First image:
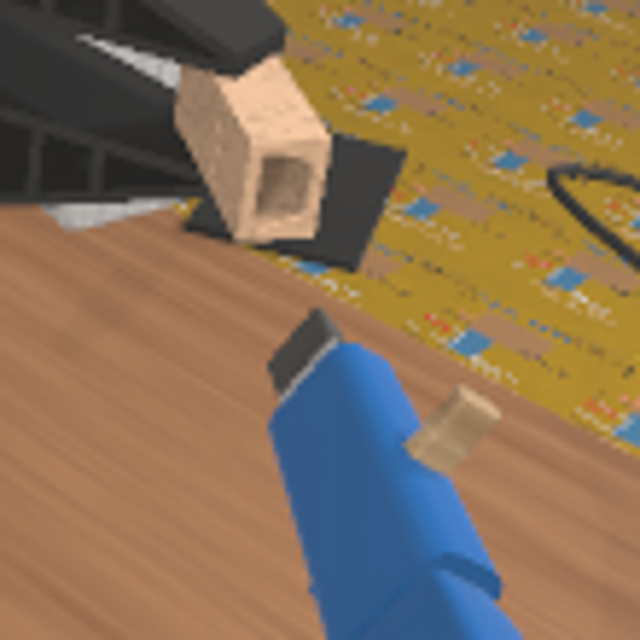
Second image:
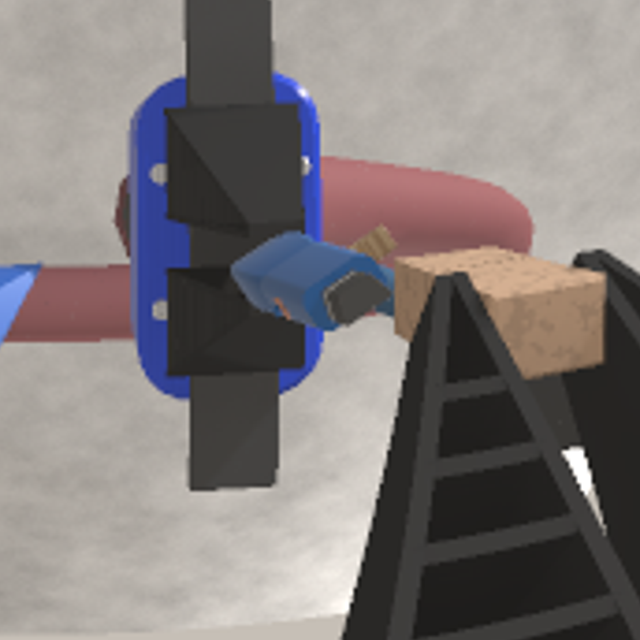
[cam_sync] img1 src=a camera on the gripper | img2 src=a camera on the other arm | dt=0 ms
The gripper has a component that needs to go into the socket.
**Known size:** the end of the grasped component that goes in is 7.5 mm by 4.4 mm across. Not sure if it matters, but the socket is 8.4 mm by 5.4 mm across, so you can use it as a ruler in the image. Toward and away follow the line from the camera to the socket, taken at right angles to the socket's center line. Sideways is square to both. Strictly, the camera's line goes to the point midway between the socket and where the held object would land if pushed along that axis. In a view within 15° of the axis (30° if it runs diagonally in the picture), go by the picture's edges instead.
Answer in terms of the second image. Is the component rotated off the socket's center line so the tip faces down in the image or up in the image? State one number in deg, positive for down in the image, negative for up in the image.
-3.0

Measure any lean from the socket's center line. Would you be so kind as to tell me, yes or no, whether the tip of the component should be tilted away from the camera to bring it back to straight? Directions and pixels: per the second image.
Yes

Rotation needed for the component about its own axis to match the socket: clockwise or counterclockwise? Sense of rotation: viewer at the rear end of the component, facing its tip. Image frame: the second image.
counterclockwise

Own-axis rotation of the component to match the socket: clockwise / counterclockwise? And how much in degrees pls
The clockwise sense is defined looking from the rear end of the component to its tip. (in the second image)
counterclockwise, 31.0 deg

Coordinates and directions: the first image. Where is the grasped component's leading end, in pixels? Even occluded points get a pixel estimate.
(307, 344)

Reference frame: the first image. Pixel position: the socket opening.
(283, 191)

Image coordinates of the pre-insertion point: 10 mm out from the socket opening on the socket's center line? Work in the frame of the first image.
(314, 245)

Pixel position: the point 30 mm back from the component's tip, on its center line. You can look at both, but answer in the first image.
(394, 563)

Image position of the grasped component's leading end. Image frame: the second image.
(361, 298)

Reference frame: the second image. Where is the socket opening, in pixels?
(444, 290)

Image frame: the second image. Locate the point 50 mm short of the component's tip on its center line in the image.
(286, 273)

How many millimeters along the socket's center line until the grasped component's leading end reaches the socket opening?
22.0 mm

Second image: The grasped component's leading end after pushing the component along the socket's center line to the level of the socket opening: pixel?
(422, 329)

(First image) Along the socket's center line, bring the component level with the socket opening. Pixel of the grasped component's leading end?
(240, 214)
